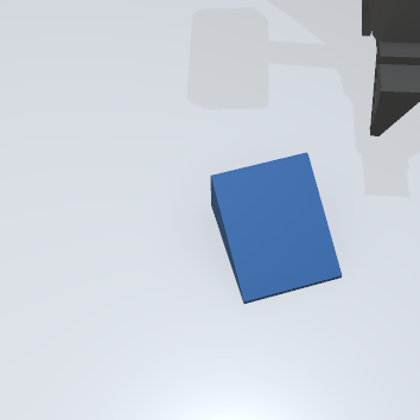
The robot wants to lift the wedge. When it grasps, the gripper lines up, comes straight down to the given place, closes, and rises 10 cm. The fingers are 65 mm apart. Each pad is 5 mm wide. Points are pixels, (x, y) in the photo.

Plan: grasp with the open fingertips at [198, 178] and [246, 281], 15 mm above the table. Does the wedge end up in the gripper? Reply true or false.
false
